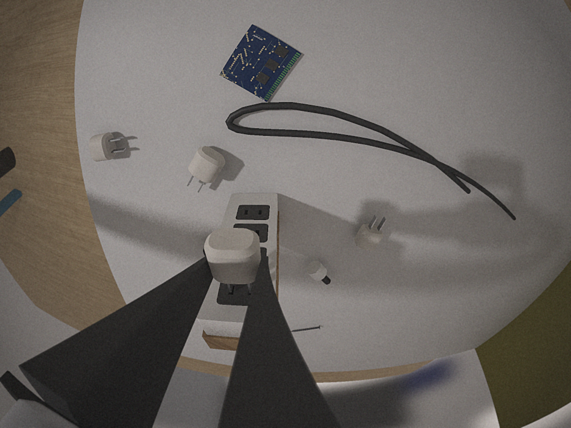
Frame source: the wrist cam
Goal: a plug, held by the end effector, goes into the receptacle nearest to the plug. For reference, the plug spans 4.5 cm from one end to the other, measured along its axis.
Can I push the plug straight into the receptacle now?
Yes. It's lined up and straight, so slide it straight in.
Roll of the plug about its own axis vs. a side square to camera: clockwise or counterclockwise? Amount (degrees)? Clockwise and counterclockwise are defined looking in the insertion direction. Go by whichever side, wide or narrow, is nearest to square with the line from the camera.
Clockwise, 16°
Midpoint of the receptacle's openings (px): x=241, y=289
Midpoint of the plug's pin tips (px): x=240, y=289
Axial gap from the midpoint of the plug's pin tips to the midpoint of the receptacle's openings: 1 mm
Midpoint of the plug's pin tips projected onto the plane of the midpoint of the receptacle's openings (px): x=241, y=290
